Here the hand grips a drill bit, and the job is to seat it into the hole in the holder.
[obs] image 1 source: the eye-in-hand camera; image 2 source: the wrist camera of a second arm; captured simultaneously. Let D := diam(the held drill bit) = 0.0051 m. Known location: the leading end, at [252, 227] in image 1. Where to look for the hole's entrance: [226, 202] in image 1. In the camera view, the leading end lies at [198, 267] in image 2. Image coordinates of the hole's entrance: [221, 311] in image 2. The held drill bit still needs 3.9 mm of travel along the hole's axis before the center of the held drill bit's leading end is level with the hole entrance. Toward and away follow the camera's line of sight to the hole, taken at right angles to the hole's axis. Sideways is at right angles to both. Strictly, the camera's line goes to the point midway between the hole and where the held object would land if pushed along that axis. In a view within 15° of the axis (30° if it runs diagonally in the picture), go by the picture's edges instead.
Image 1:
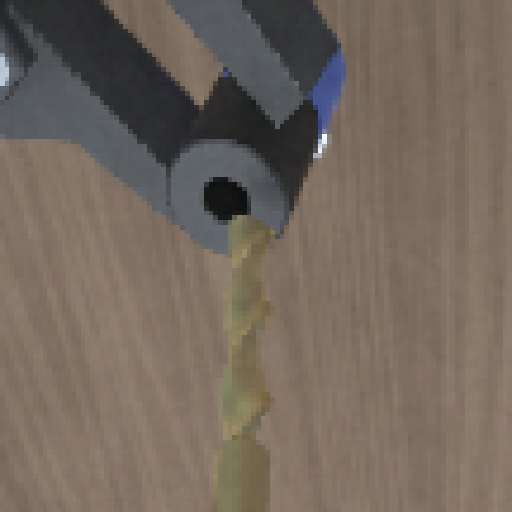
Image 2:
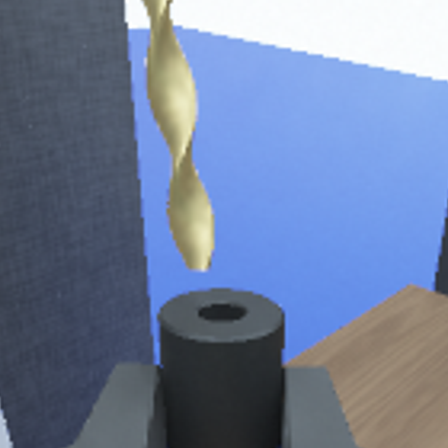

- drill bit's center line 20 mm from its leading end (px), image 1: [247, 350]
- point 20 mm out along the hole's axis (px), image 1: [174, 310]
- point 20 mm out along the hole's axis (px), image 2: [217, 120]
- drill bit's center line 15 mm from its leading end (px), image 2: [176, 123]
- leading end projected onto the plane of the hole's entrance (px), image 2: [199, 300]
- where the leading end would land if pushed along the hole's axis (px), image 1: [260, 207]
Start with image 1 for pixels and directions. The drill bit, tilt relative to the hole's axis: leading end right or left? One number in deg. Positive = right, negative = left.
-12.7
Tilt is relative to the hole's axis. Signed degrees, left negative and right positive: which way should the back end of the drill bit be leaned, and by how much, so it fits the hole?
-12.7°
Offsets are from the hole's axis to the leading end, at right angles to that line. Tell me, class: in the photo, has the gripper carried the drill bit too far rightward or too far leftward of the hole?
It has carried it too far rightward.
